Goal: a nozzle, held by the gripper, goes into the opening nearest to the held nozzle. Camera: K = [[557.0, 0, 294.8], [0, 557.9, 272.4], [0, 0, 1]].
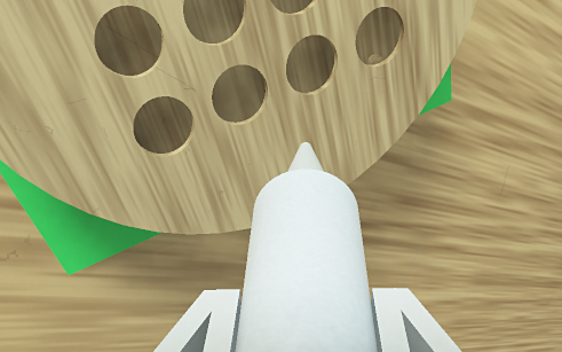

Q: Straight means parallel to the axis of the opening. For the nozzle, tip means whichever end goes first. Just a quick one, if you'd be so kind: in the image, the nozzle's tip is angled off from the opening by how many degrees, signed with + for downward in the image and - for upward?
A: -2.5°
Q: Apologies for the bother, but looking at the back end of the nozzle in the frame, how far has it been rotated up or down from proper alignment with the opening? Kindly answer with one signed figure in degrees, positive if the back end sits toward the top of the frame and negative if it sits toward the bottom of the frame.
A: -2.5°
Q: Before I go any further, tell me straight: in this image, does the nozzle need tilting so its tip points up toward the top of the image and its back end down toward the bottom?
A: No
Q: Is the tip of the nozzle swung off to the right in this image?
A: Yes.
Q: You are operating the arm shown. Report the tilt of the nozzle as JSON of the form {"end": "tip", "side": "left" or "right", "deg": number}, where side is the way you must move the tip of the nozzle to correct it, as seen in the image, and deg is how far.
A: {"end": "tip", "side": "left", "deg": 26.3}
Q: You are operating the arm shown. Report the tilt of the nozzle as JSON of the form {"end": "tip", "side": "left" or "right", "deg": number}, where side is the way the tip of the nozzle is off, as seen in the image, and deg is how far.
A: {"end": "tip", "side": "right", "deg": 26.3}
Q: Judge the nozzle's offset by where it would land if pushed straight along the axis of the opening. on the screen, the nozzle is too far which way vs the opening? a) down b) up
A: b
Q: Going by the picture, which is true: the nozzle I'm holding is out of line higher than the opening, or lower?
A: higher
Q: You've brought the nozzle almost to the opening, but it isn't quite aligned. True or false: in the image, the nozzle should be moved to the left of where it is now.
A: False
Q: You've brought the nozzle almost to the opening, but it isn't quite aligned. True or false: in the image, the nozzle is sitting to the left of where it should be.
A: True
